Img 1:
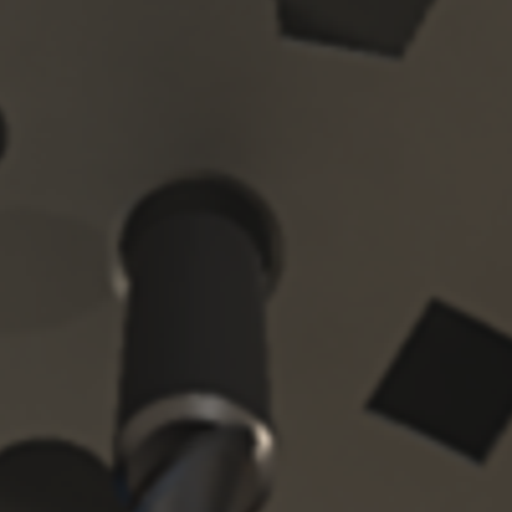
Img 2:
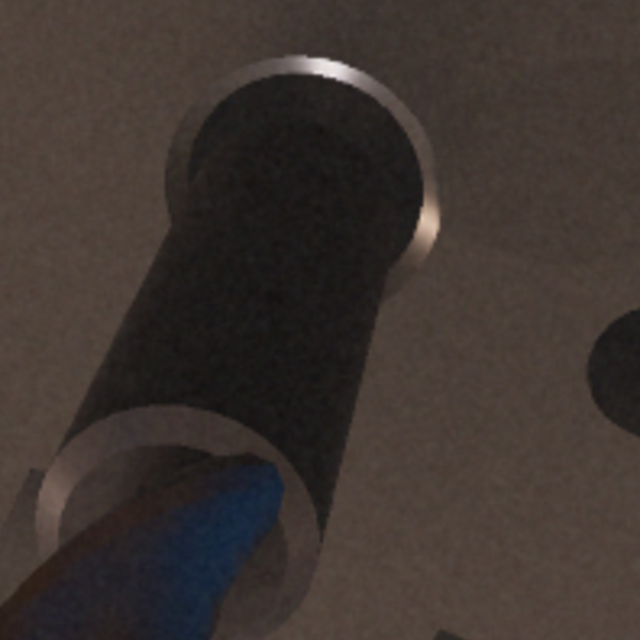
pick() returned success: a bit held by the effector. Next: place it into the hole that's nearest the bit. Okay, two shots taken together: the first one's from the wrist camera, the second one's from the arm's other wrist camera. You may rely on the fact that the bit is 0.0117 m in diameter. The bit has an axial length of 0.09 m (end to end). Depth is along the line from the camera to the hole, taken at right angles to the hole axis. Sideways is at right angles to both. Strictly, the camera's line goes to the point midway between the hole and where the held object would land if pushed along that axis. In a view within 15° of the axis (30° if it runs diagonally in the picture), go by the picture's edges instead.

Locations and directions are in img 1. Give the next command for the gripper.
It's lined up and straight, so push it straight in.
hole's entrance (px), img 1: (195, 253)
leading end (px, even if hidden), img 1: (195, 269)
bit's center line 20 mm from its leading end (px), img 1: (194, 361)
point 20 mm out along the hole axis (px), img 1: (194, 341)
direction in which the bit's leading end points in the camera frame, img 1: [0.00, -0.27, 0.96]
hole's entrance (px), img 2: (303, 193)
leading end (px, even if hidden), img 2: (294, 215)
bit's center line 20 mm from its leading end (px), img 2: (244, 352)
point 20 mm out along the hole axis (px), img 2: (255, 323)
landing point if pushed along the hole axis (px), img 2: (302, 192)
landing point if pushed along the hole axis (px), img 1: (195, 254)
